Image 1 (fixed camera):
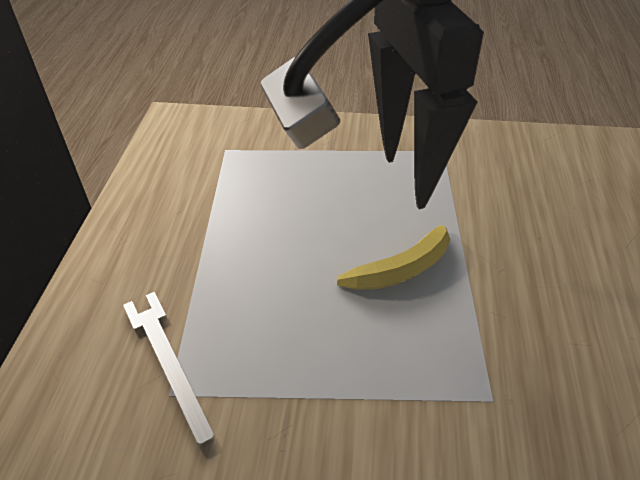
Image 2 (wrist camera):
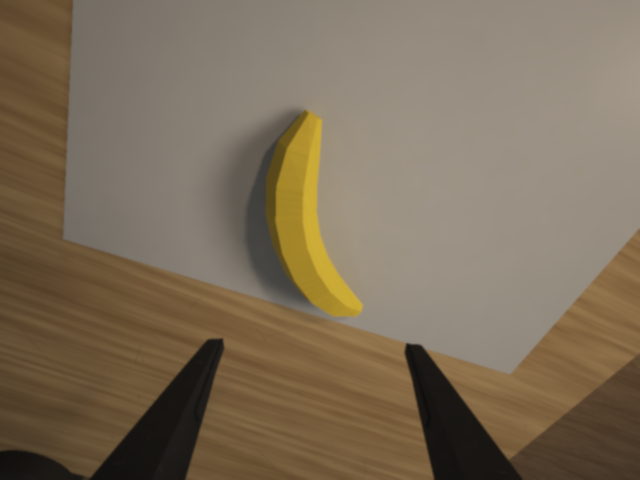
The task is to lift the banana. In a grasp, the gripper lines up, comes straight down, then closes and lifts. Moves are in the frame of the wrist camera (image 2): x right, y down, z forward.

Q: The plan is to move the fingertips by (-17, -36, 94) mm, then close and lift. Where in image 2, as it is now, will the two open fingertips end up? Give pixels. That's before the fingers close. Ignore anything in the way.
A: (238, 238) and (338, 240)

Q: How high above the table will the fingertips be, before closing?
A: 8 mm

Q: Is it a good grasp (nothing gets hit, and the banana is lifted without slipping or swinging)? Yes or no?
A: Yes

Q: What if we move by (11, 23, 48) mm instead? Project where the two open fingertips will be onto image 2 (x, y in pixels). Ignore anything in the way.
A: (274, 360) and (403, 363)

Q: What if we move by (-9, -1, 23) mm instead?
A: (218, 322) and (369, 326)
